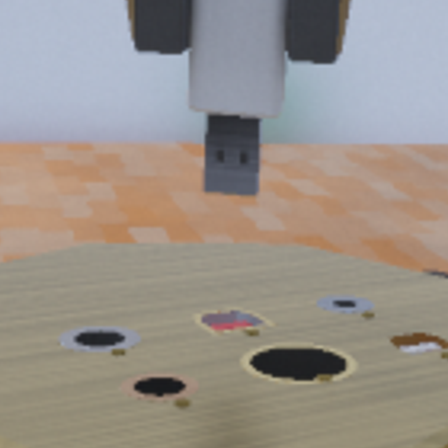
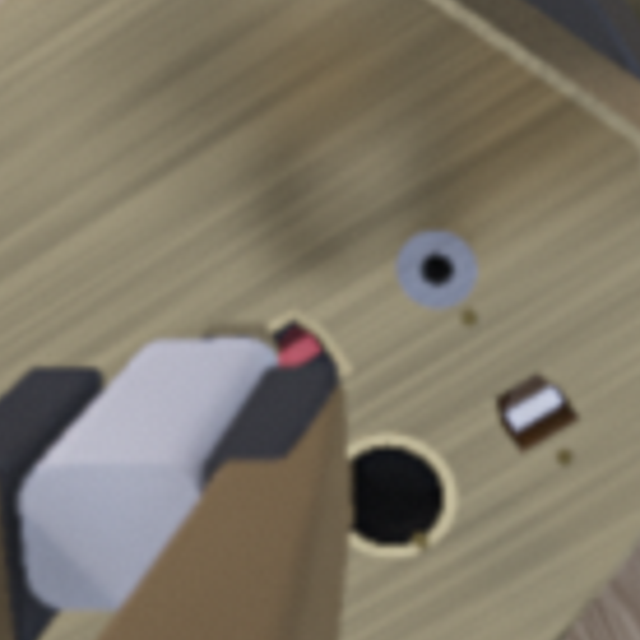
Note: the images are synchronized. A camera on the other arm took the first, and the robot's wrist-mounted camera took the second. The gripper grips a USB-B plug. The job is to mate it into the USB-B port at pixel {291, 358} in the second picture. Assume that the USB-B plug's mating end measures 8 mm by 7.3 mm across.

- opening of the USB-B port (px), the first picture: (230, 320)
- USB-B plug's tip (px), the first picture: (231, 191)
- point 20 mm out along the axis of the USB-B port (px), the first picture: (232, 189)
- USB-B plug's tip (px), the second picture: (240, 355)
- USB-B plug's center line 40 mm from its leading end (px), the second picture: (117, 531)
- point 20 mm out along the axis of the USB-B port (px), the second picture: (246, 429)
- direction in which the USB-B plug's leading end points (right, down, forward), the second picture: [-0.03, -0.18, 0.98]
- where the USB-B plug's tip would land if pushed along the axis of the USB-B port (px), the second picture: (282, 298)
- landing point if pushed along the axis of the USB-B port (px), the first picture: (230, 305)

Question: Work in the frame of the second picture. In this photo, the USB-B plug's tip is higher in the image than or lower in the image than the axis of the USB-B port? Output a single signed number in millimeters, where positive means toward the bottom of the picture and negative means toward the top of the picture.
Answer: -7.4

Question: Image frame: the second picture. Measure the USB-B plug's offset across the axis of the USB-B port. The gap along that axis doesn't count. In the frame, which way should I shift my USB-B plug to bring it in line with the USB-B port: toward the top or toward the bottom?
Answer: bottom

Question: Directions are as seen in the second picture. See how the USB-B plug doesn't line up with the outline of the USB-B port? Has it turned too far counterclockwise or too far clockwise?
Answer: clockwise
